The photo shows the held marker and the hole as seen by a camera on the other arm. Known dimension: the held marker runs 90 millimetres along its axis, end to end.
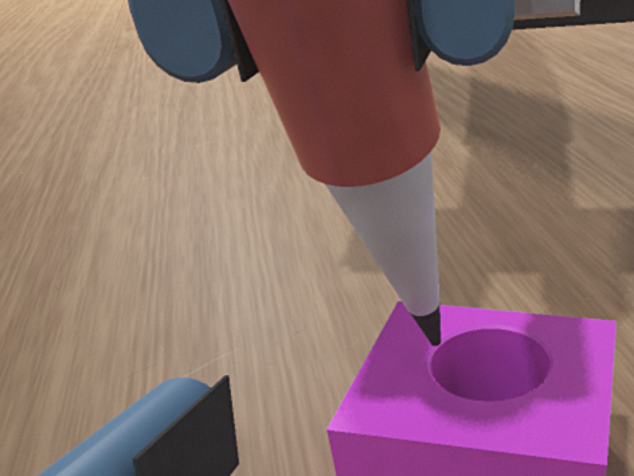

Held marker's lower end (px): x=436, y=342
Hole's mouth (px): x=490, y=360
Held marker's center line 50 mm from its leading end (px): x=352, y=87
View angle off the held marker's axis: 40°
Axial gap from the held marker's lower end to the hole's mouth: 8.8 mm
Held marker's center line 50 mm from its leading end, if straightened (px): x=414, y=40
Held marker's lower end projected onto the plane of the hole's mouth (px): x=438, y=380
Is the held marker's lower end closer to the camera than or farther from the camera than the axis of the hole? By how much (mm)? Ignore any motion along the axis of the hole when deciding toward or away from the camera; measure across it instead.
Closer, 5.7 mm
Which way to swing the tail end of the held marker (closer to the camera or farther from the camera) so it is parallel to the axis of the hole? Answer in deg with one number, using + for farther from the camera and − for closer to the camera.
16
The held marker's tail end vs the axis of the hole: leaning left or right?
Left
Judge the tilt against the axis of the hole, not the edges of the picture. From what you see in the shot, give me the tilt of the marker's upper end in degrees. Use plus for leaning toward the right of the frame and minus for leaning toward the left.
-8°
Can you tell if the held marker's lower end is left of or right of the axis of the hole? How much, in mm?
Left, 9.8 mm
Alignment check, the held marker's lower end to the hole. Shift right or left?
Right
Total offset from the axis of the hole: 11.4 mm
